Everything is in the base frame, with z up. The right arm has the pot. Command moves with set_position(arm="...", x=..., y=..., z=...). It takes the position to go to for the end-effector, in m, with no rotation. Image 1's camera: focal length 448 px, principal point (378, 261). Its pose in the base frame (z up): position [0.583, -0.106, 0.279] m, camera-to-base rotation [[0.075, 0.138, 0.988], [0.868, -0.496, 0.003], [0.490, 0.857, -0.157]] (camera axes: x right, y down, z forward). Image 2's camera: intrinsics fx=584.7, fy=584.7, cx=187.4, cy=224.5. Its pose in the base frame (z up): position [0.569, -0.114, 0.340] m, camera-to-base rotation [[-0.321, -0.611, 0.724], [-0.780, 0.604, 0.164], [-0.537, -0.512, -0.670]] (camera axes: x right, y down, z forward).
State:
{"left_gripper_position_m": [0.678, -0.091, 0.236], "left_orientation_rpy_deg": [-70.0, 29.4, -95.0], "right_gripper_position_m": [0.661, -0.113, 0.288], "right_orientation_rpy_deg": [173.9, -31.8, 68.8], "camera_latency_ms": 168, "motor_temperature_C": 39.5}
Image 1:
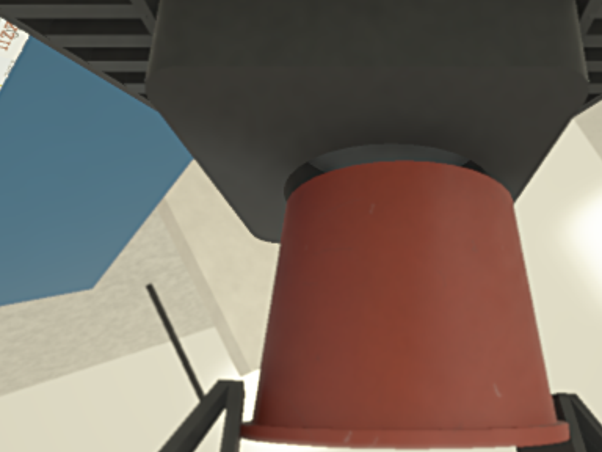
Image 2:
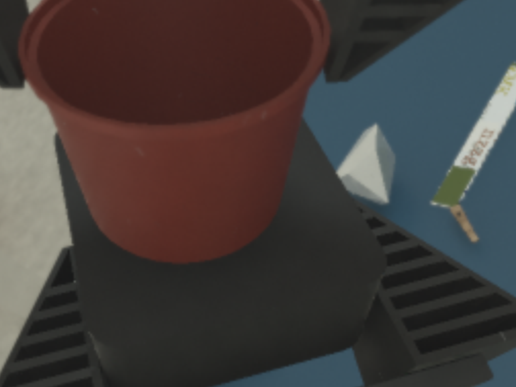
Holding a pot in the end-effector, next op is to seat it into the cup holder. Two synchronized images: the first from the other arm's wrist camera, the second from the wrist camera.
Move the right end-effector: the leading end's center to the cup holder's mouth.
set_position(arm="right", x=0.673, y=-0.112, z=0.281)
